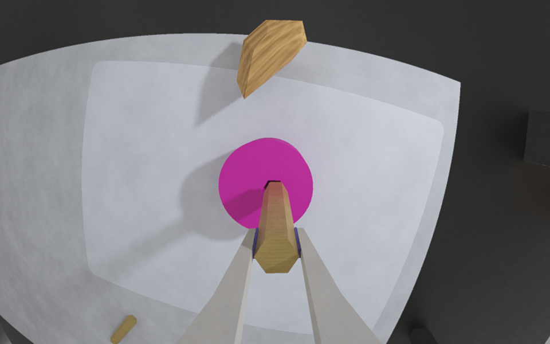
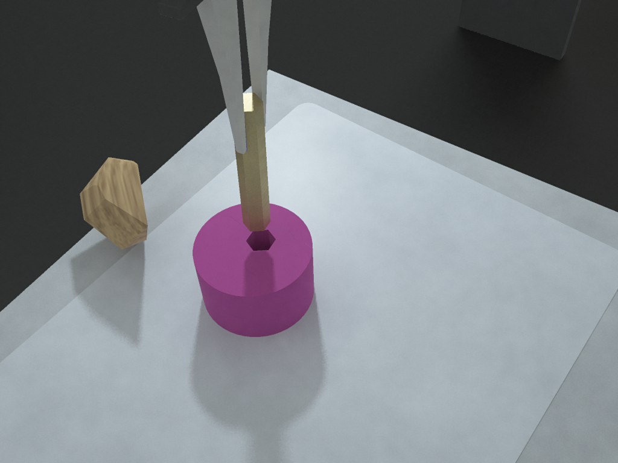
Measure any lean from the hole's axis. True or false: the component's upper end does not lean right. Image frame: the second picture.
false
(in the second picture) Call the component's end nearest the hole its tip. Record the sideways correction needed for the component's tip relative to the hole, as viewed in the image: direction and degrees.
Right, 2°
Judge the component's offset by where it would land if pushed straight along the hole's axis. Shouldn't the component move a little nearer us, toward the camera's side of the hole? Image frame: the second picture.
Yes
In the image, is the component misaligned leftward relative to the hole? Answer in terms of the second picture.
Yes
